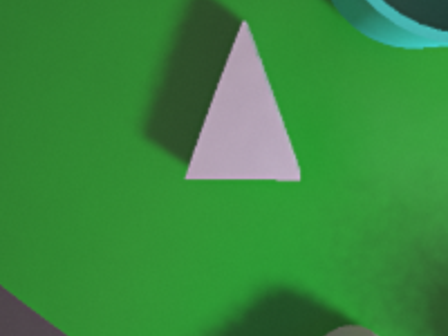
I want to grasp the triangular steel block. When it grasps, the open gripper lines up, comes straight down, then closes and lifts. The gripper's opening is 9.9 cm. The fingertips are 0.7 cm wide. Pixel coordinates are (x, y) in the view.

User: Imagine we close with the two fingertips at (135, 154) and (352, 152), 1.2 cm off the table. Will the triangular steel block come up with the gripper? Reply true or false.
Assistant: true
